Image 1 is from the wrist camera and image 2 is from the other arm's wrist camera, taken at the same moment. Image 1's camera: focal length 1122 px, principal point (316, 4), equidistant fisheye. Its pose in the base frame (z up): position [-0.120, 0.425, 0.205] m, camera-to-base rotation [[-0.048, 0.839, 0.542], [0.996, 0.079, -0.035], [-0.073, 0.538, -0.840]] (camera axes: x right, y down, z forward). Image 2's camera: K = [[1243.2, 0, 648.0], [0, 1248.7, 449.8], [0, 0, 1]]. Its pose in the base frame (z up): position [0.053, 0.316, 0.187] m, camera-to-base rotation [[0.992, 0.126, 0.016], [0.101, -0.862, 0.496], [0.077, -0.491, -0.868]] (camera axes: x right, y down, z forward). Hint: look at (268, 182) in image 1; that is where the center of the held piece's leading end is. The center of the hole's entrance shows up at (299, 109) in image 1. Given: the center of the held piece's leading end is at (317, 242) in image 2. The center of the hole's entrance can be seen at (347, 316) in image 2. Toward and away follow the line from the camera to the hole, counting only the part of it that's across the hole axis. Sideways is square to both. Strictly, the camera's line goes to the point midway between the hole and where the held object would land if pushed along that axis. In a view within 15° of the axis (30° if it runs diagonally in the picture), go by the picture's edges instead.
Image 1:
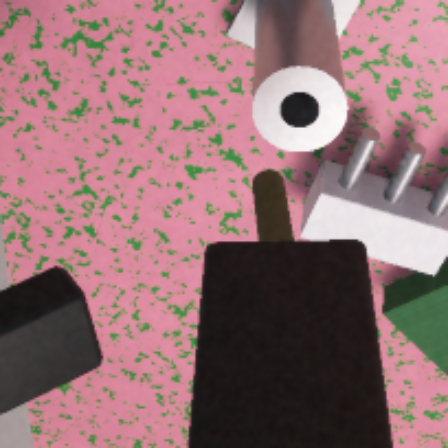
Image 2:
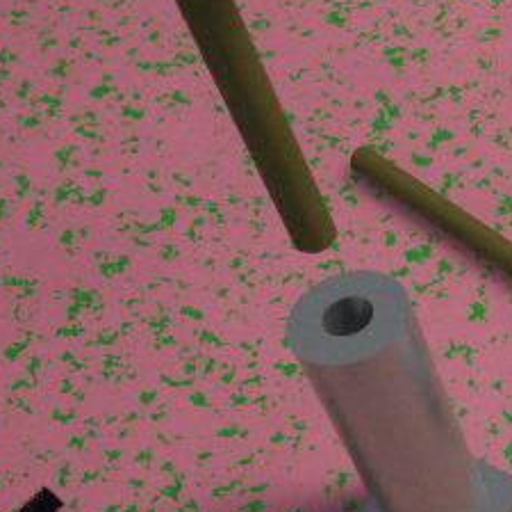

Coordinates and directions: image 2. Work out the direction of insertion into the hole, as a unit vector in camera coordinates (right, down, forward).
[0.12, 0.59, 0.80]

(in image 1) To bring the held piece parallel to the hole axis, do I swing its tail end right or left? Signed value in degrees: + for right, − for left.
-4

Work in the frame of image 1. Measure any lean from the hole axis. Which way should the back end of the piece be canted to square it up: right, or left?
It should be canted left.

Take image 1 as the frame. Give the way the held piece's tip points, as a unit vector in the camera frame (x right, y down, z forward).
[-0.10, -0.32, 0.94]

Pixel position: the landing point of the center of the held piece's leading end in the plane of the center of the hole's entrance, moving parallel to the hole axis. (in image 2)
(366, 347)

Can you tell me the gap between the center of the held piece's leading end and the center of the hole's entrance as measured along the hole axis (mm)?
20.2 mm

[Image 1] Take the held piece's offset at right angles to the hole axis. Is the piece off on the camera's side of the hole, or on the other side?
the other side

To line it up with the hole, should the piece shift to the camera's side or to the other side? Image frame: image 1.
the camera's side

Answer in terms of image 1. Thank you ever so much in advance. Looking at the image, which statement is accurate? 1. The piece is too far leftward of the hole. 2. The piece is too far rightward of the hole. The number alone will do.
1

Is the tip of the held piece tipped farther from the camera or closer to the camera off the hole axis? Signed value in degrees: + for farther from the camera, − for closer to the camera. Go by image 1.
2

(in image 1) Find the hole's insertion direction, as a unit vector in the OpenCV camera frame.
[-0.04, -0.36, 0.93]

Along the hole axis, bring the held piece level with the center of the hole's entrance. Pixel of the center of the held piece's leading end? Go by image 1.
(268, 129)

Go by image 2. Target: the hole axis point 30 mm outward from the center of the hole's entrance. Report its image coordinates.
(270, 150)

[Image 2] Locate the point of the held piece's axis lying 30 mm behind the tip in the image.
(217, 28)

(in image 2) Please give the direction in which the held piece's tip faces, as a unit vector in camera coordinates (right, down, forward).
[0.16, 0.64, 0.75]

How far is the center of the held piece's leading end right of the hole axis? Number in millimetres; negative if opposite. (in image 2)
0.6
